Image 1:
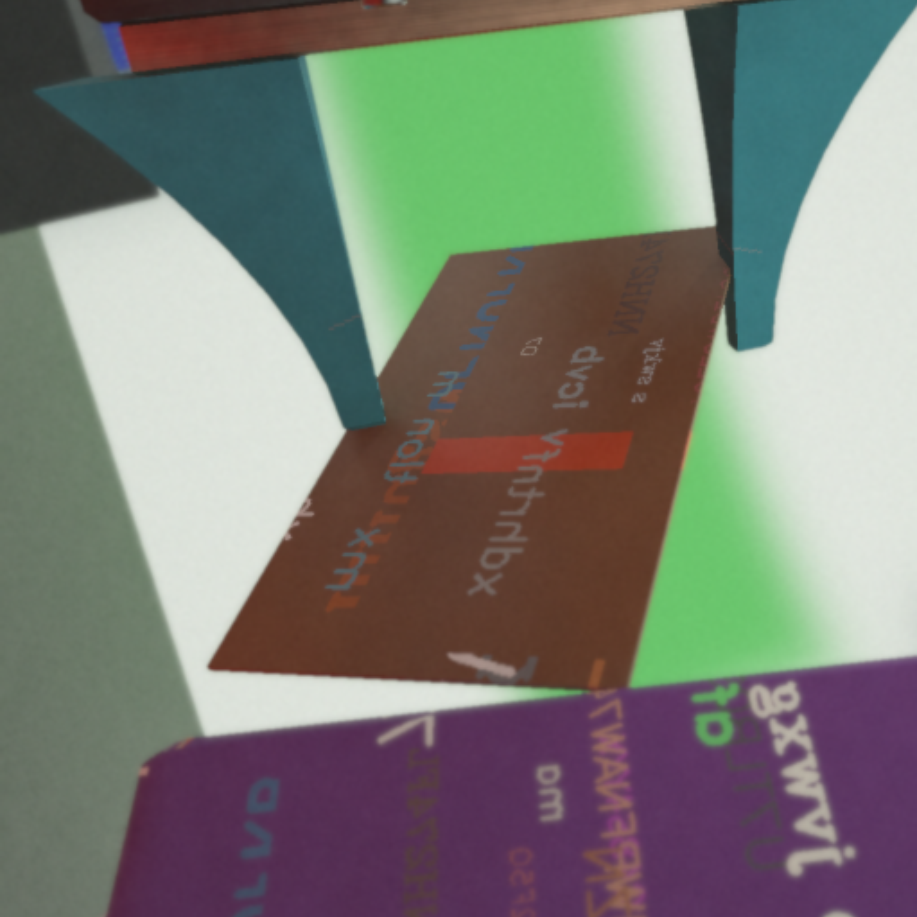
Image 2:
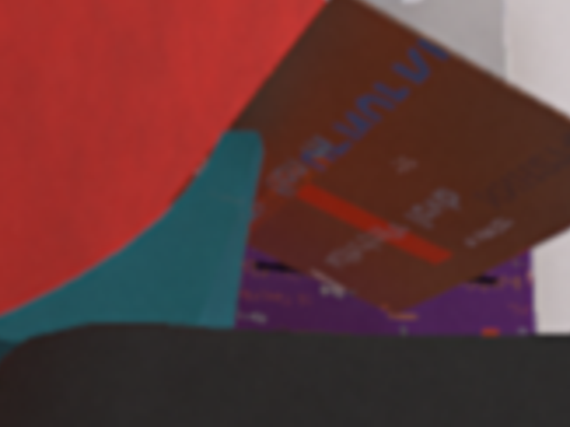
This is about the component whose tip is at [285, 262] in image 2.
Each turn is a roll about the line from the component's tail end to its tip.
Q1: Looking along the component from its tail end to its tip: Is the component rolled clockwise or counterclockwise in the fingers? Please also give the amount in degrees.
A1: 15.6 deg clockwise
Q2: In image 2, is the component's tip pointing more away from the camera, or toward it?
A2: away
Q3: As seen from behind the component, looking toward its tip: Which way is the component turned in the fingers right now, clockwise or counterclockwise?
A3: clockwise
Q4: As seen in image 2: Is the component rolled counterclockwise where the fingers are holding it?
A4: no
